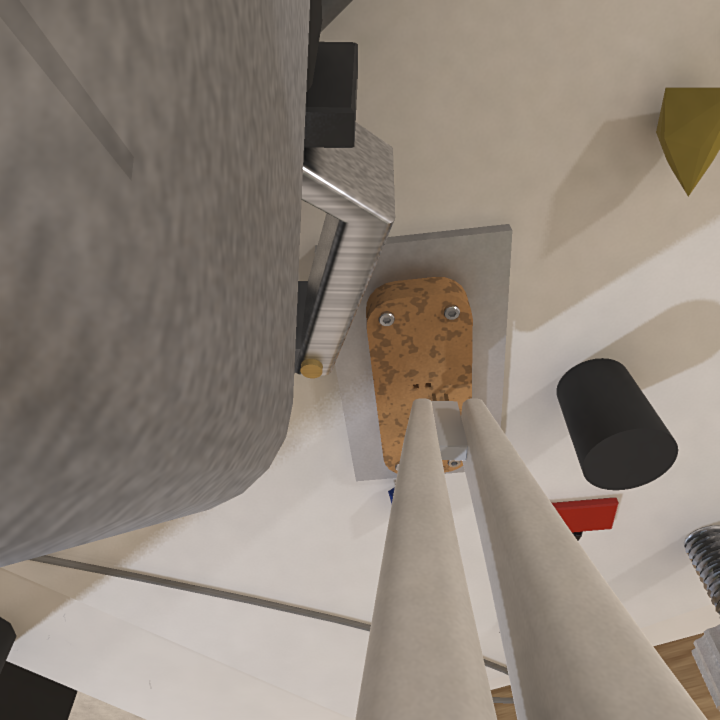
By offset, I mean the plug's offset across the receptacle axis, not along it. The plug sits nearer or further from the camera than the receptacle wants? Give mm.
Further, 4 mm.
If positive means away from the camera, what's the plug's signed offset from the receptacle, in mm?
+4 mm
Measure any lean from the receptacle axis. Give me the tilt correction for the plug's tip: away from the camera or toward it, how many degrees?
Toward the camera, 11°
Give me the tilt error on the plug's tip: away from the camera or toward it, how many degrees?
Away from the camera, 11°
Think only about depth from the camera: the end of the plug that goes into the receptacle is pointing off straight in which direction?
Away from the camera
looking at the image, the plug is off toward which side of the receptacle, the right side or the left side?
the right side
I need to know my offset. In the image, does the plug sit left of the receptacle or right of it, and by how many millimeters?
Right of it, 4 mm
